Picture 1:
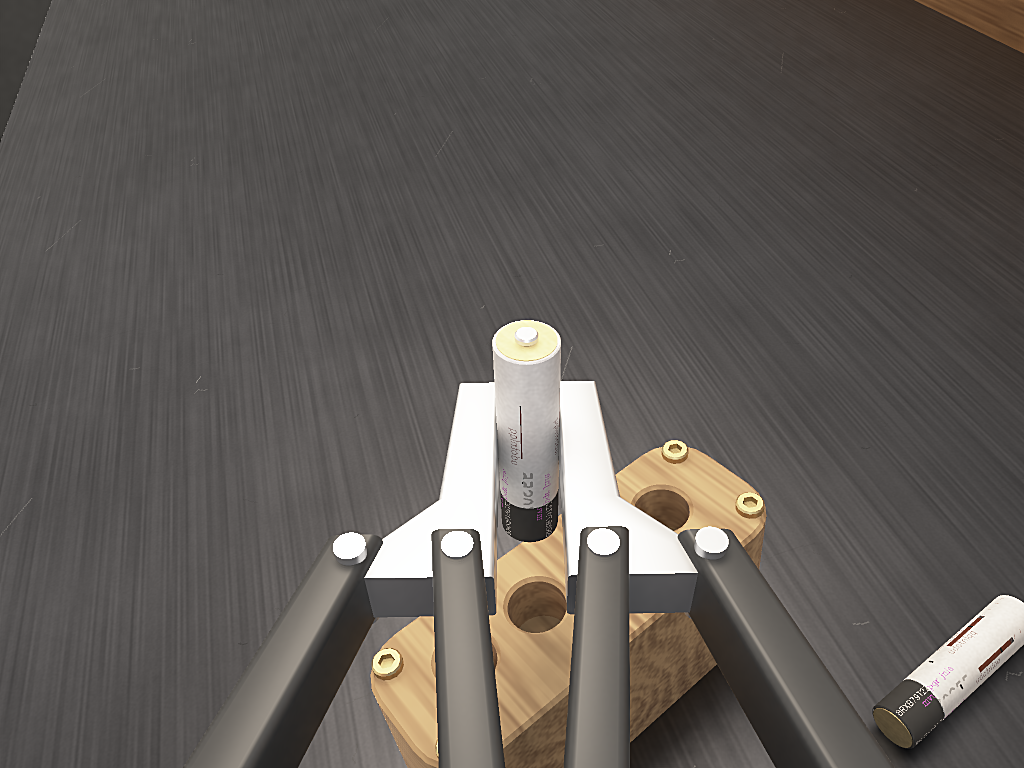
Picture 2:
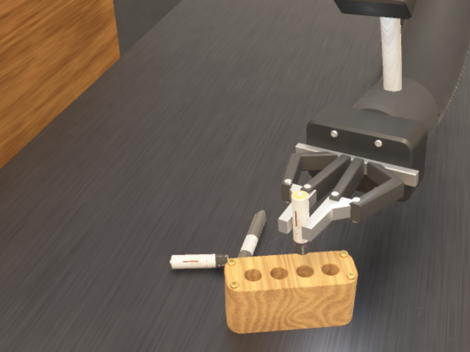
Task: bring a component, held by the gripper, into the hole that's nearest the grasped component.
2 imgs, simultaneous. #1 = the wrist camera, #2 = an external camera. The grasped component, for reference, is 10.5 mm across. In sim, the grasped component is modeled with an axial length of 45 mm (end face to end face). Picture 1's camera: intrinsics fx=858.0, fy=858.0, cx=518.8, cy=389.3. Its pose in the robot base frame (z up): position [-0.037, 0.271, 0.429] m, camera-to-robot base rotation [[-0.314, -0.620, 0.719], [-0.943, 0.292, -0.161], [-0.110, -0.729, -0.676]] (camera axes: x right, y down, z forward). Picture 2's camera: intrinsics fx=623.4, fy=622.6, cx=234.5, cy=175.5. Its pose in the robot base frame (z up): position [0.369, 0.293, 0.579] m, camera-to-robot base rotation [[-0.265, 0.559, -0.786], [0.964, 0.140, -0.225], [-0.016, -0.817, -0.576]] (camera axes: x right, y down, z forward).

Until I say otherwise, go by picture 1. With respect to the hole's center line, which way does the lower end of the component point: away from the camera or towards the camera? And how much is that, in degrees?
1 degree away

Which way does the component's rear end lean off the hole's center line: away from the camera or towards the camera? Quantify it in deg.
1 degree towards

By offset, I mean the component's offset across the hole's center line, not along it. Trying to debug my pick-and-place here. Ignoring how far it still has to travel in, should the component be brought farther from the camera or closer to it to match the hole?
Closer

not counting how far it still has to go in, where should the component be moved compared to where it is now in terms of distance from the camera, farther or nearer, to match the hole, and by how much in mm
nearer, 4.1 mm

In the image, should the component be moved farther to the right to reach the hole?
No

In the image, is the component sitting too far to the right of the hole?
Yes
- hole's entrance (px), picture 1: (536, 604)
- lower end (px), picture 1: (529, 520)
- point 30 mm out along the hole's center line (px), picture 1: (520, 509)
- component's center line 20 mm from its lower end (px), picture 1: (528, 447)
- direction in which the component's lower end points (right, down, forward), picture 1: [0.02, 0.73, 0.68]
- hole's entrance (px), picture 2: (304, 270)
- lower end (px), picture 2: (302, 250)
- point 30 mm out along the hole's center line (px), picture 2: (307, 237)
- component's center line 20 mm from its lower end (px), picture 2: (301, 226)
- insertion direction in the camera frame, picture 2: [0.02, 0.82, 0.58]
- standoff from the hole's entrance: 21.3 mm
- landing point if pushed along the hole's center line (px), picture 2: (300, 273)
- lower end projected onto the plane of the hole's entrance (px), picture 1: (540, 586)

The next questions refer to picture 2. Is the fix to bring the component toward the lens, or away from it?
Away from the lens, 3.4 mm.

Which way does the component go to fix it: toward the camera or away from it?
Away from the camera, 3.4 mm.
